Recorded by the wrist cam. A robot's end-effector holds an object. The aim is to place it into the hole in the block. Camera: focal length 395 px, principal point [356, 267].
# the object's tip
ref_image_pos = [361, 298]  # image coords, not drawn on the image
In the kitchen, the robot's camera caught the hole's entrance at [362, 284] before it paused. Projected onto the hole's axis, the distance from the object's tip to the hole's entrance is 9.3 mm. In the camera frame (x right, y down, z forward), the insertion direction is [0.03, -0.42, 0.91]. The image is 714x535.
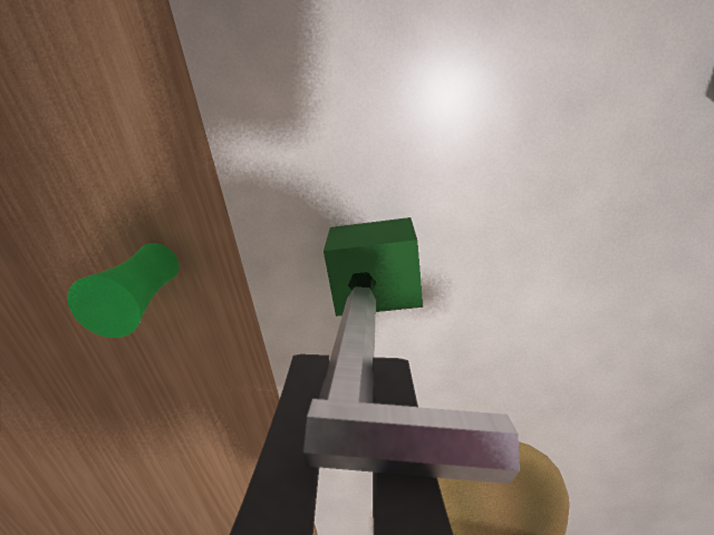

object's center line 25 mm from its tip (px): [357, 328]
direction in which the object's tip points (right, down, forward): [0.06, -0.21, 0.98]
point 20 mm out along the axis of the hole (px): [360, 316]
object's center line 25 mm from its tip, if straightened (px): [359, 348]
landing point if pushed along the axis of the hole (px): [362, 284]
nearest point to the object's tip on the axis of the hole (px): [361, 298]

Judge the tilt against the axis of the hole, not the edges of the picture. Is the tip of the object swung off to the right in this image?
Yes.

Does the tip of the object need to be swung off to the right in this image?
No.

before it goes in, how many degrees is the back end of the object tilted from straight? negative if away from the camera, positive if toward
+13°

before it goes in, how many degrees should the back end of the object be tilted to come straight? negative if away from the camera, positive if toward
-13°

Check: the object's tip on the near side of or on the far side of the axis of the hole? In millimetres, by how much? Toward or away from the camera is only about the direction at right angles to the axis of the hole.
0 mm

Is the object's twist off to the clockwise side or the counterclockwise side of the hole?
clockwise

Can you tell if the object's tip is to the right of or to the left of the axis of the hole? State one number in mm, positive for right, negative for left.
0

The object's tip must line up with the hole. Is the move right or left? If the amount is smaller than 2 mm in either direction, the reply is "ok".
ok
